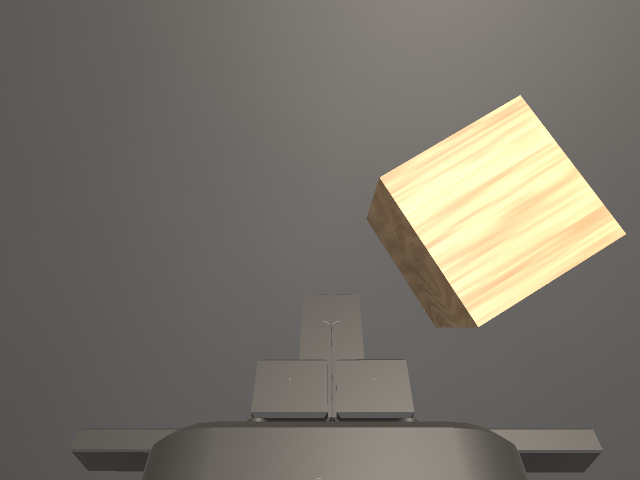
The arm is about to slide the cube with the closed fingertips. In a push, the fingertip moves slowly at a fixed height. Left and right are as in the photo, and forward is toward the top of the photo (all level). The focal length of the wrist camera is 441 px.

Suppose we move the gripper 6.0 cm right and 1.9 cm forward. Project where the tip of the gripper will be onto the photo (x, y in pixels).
(507, 253)

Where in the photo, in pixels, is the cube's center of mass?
(472, 225)

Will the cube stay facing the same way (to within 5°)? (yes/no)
no
